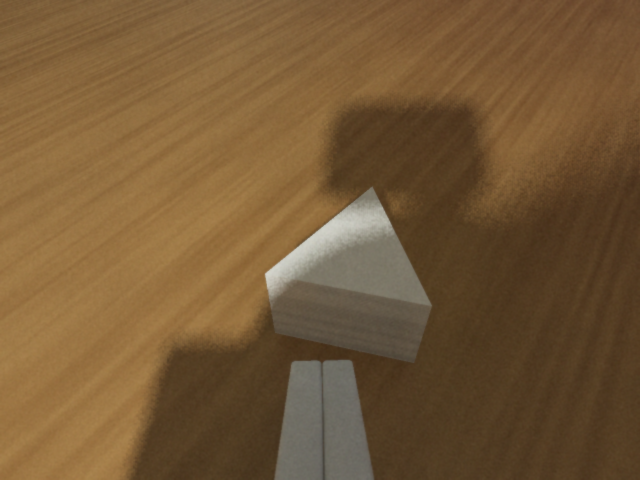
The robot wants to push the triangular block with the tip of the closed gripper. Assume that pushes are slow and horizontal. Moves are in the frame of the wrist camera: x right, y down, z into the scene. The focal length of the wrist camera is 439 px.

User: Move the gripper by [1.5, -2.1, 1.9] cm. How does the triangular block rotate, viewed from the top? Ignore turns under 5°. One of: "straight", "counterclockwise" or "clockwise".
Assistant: counterclockwise

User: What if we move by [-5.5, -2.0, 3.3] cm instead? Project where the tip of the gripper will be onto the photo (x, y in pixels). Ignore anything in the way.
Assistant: [142, 300]
